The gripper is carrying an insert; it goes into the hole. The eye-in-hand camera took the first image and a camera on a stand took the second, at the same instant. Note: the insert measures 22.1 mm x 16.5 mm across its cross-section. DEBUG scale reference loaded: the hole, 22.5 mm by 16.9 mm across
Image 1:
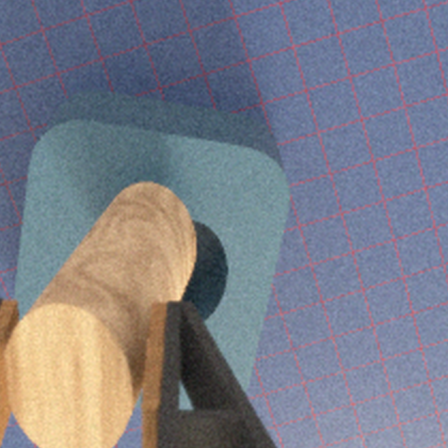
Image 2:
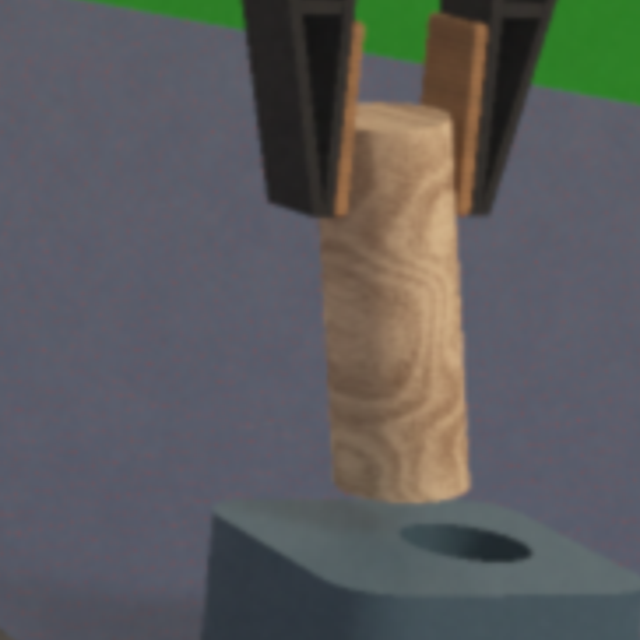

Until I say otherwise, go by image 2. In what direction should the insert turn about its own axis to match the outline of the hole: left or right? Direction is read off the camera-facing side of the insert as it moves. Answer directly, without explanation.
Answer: left
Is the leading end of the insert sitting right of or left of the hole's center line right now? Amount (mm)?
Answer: 9.5 mm left
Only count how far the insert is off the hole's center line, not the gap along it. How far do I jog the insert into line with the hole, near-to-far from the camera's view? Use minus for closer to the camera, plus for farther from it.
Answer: -4.2 mm
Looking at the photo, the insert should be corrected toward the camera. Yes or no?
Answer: Yes
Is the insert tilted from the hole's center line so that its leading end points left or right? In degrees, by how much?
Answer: 8° right
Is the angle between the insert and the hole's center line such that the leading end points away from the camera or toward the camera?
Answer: away
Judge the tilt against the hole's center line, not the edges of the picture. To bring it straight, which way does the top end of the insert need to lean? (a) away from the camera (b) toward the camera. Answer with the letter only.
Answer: a
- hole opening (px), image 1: (180, 277)
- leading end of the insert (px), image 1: (148, 244)
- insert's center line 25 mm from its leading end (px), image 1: (114, 303)
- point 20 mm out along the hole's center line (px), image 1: (178, 328)
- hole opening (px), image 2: (465, 542)
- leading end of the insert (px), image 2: (400, 483)
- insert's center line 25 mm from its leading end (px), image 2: (391, 302)
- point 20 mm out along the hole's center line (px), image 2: (480, 396)
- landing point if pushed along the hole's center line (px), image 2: (396, 529)
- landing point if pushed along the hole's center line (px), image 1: (150, 230)
